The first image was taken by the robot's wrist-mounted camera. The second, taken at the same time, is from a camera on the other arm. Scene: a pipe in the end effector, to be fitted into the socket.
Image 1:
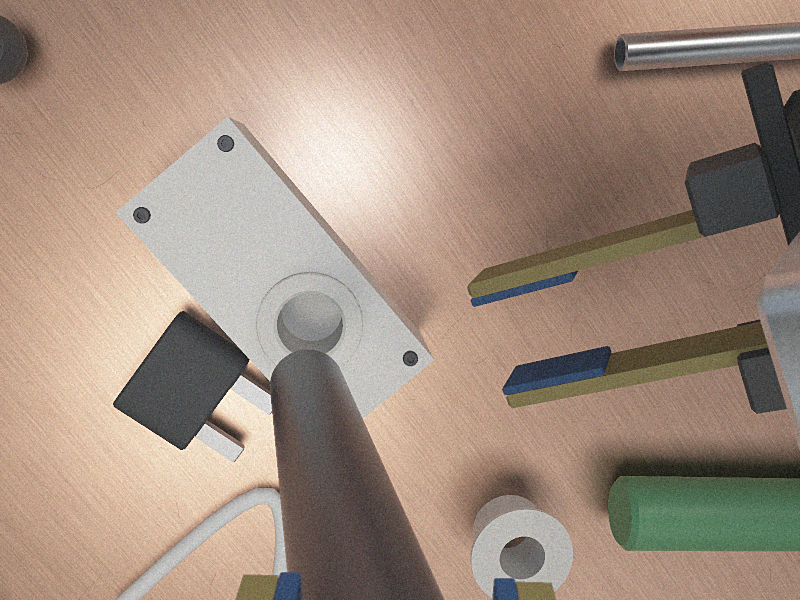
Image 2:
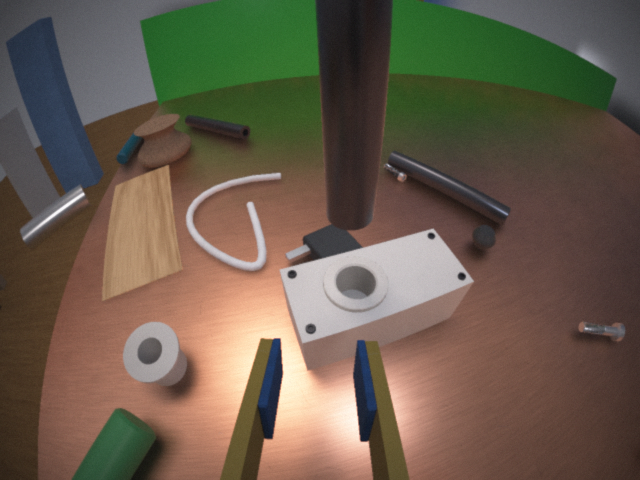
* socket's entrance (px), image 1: (309, 326)
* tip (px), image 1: (307, 385)
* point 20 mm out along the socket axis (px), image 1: (307, 341)
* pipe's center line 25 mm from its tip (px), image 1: (315, 416)
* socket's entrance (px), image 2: (356, 280)
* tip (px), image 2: (350, 212)
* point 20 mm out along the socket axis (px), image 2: (359, 254)
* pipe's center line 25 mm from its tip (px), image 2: (352, 159)
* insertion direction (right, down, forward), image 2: [0.01, 0.69, 0.72]
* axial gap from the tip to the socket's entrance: 43 mm
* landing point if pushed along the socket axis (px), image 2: (344, 277)
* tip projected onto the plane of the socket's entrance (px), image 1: (311, 345)

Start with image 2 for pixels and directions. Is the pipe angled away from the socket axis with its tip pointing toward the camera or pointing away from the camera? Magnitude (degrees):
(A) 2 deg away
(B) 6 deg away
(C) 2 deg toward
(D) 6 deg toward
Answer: B

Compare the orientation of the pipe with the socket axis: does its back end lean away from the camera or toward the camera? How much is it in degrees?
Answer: 6 deg toward

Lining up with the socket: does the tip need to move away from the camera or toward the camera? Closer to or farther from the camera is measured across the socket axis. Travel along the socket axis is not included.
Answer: toward

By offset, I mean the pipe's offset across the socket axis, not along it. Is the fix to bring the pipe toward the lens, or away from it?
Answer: Toward the lens, 1 mm.

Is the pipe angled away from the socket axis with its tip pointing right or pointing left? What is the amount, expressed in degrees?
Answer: 1 deg right

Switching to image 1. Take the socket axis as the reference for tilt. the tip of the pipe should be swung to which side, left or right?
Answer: right

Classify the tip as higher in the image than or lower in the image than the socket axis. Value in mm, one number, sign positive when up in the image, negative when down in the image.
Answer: -6
